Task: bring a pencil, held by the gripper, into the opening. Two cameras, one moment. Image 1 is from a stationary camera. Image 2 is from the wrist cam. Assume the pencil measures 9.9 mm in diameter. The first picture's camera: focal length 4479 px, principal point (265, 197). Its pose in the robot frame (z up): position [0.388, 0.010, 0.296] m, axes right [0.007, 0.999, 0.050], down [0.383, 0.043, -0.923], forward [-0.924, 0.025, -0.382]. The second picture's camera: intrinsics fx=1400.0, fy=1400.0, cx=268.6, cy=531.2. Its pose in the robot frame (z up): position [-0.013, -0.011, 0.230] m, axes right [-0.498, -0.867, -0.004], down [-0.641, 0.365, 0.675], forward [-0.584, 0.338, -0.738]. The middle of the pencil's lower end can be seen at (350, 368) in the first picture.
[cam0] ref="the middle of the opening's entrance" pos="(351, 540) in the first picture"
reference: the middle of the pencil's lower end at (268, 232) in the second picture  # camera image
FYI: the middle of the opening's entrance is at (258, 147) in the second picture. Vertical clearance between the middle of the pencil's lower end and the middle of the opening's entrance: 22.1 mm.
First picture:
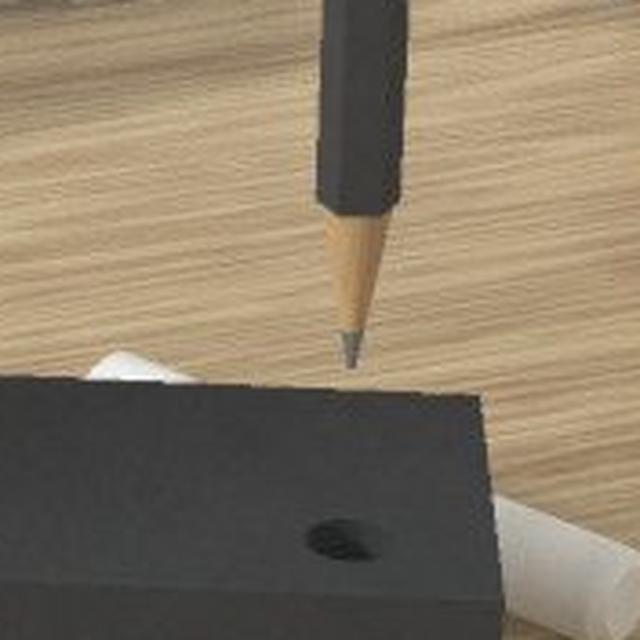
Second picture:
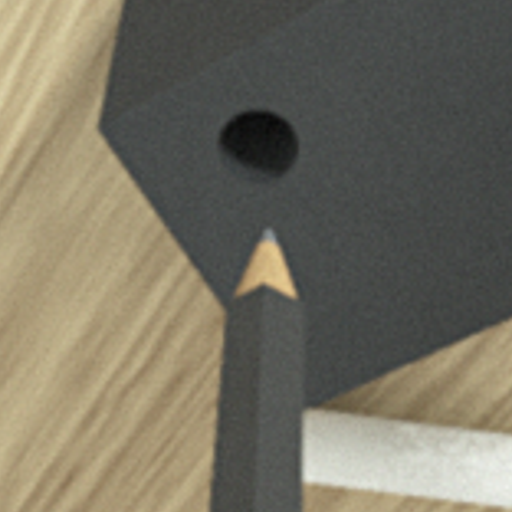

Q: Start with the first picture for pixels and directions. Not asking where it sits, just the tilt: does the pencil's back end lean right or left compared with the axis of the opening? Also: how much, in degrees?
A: Left, 1 degree

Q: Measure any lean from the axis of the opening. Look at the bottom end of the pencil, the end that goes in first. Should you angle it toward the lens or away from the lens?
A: toward

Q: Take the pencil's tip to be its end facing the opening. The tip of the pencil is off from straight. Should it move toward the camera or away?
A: toward

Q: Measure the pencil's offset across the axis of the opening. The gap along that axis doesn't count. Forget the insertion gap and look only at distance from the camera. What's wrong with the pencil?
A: Too far from the camera.

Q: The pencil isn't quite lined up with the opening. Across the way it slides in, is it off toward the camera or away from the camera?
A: away
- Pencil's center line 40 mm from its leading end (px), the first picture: (363, 56)
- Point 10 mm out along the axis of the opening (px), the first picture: (355, 464)
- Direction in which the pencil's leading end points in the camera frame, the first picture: [-0.03, 0.90, 0.44]
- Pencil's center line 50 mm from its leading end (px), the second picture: (258, 468)
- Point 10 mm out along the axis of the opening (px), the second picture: (257, 183)
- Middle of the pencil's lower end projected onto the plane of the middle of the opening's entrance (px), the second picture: (269, 148)
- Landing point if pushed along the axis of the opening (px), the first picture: (340, 536)

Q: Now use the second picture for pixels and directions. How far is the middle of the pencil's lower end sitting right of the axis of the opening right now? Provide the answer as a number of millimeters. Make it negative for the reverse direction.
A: 1.5

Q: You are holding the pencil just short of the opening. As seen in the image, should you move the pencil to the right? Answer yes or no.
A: No

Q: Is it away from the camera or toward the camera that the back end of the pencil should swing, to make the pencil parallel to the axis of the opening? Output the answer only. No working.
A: Away

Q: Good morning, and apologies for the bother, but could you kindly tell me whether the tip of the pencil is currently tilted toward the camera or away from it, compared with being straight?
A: Away
